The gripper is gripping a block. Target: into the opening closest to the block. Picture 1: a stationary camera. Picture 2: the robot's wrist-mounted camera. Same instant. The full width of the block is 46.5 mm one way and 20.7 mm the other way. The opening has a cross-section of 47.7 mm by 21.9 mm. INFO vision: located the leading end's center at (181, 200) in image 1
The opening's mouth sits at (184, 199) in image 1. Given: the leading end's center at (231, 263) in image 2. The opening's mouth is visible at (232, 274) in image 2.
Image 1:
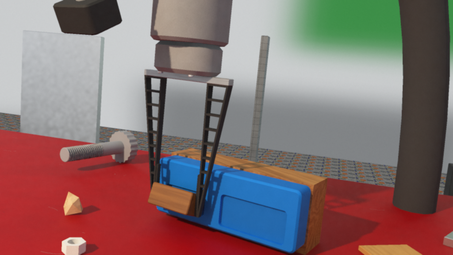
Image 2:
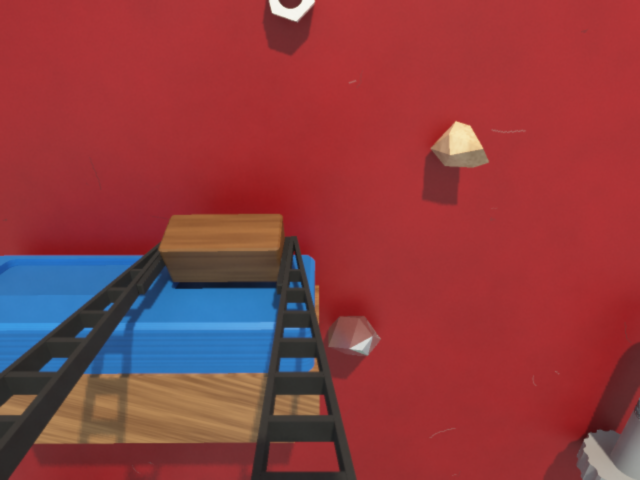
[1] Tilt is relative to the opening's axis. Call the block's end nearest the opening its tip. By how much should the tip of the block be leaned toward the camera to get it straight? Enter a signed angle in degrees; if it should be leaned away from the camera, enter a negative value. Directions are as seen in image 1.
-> 11°
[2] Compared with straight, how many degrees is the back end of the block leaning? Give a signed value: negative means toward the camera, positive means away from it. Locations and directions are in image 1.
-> -11°
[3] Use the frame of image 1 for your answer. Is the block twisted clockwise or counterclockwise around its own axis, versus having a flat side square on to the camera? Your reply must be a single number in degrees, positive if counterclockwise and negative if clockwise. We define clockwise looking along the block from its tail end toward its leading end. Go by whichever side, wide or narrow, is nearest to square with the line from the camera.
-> -3
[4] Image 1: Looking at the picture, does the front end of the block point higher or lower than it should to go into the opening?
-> lower
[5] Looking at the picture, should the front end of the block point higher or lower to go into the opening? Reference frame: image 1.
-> higher
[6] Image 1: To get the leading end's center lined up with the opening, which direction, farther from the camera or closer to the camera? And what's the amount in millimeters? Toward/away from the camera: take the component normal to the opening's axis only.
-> 0 mm
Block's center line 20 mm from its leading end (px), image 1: (169, 197)
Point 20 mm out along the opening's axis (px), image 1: (171, 203)
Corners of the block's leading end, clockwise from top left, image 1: (165, 185), (203, 196), (197, 216), (160, 204)
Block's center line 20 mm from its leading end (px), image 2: (222, 231)
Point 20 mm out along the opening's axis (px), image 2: (227, 233)
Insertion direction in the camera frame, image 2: [0.00, 0.90, 0.44]
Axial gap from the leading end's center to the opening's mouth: 5 mm
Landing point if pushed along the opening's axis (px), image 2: (232, 274)
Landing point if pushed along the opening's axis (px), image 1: (184, 199)
